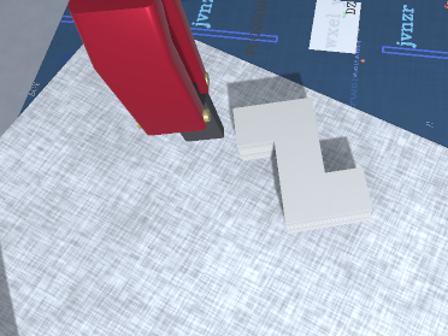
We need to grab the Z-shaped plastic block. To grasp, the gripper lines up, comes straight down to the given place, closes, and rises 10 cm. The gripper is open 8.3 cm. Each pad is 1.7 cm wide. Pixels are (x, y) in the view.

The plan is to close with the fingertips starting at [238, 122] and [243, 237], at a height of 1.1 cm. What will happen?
A finger hits the Z-shaped plastic block on the way in.
